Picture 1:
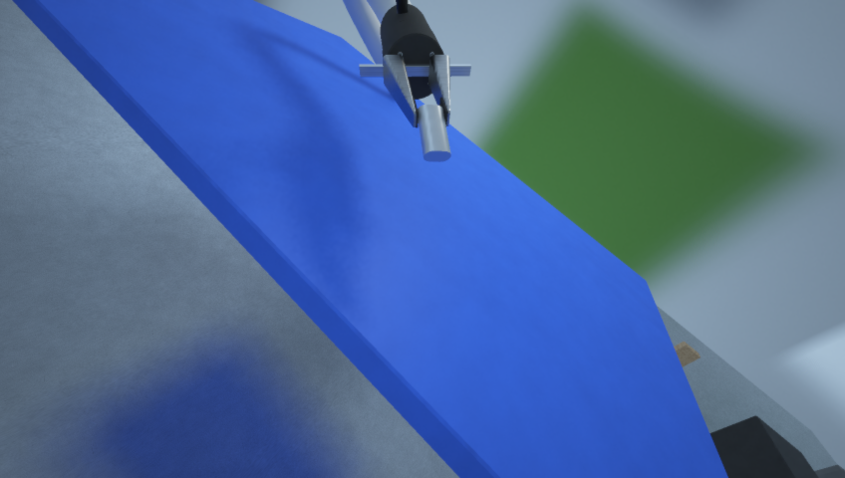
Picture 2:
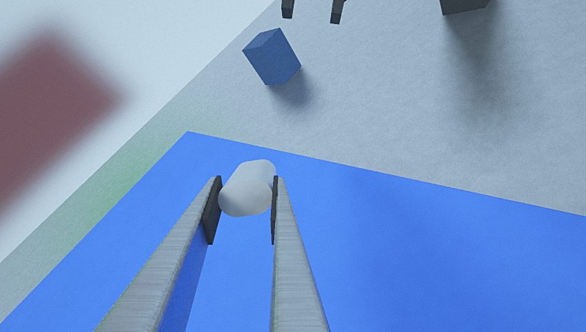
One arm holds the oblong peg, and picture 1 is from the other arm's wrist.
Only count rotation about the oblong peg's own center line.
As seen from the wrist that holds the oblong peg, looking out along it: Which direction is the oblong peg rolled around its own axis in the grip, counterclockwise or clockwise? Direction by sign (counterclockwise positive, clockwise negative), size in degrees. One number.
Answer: 9
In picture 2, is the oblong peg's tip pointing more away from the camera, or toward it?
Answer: away
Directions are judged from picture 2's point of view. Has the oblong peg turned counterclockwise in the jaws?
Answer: yes
